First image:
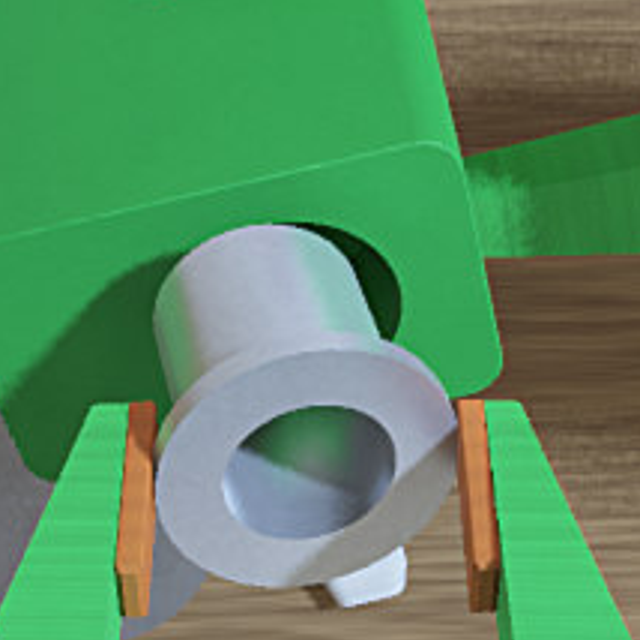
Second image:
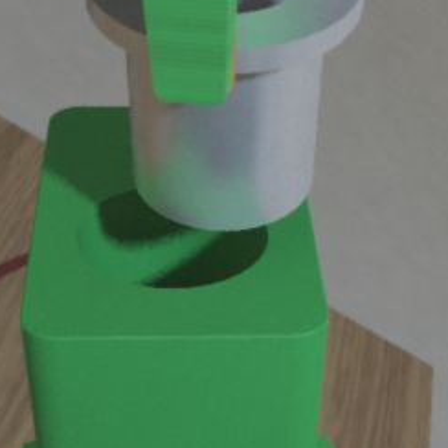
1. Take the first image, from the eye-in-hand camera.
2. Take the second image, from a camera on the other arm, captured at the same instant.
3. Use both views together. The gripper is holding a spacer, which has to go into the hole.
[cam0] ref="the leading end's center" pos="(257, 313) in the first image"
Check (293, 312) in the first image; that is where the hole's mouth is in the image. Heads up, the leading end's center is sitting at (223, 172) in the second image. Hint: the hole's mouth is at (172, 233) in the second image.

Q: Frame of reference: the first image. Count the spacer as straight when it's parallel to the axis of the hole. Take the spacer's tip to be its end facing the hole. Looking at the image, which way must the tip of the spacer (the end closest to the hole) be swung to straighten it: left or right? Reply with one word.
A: right
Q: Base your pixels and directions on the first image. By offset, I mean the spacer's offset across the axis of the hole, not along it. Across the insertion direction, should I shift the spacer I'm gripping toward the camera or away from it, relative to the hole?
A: I should shift it away from the camera.
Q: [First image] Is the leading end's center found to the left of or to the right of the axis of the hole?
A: Left
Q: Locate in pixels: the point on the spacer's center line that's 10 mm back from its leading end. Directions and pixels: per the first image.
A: (284, 394)
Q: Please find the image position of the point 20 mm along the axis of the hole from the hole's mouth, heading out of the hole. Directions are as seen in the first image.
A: (313, 482)
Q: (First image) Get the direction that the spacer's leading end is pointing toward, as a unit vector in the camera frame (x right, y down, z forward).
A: [-0.26, -0.66, 0.71]
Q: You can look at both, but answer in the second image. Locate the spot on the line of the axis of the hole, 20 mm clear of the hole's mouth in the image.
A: (168, 16)
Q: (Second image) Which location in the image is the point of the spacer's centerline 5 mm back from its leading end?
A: (223, 125)
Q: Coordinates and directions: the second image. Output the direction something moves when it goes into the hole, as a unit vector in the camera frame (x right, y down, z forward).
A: [-0.03, 0.73, 0.69]
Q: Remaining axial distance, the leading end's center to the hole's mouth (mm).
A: 5.0 mm
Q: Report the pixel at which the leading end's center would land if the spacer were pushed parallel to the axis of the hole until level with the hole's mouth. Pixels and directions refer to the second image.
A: (222, 221)
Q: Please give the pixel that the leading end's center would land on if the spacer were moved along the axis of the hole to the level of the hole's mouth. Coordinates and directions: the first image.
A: (253, 273)
